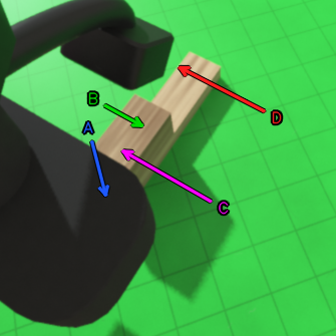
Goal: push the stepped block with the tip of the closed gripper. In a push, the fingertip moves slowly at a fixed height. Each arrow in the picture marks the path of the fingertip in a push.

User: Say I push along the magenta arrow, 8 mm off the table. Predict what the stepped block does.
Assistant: It slides, and turns clockwise by about 35° (seen from above).
